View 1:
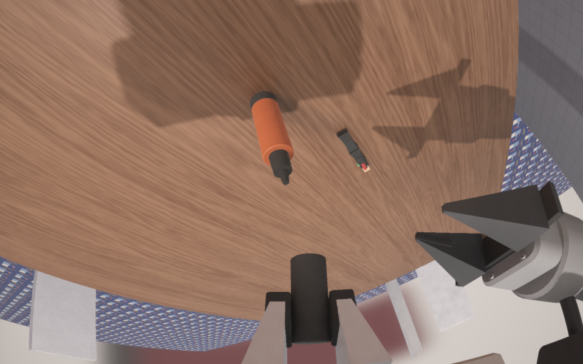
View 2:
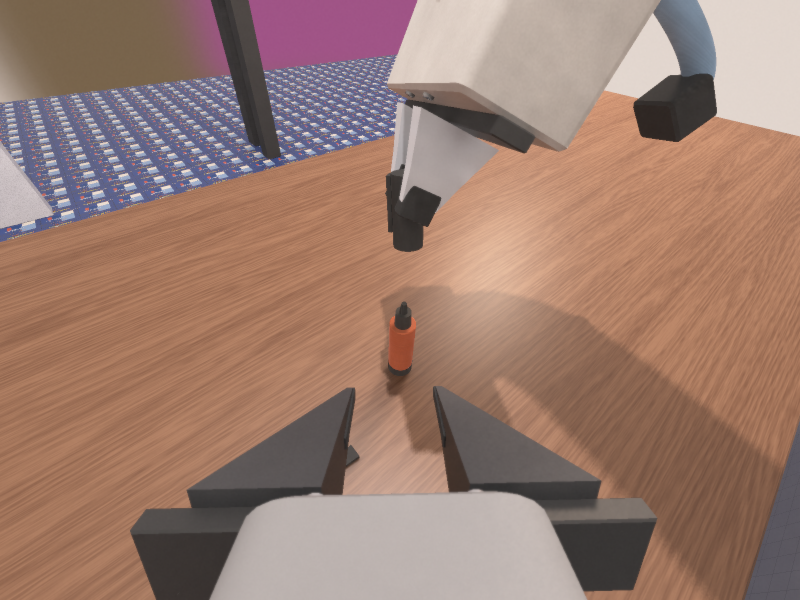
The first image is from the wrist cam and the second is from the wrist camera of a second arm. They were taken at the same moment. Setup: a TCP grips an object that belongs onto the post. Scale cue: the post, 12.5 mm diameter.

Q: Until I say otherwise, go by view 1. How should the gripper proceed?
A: Tilt the object's back end 13 degrees right, pivoting on its leading end. Then guide it straight on.
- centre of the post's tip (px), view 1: [286, 182]
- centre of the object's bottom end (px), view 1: [308, 259]
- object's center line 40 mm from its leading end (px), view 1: [311, 341]
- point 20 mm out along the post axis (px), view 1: [294, 212]
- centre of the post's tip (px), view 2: [404, 303]
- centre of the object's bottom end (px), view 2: [408, 245]
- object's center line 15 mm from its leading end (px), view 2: [407, 220]
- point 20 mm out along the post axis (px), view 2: [405, 281]
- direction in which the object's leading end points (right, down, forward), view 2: [0.03, 0.84, 0.55]
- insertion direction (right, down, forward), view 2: [-0.03, 0.70, 0.71]
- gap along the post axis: 0.0478 m
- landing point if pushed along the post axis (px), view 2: [404, 303]
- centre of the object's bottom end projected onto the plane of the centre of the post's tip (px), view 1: [286, 182]
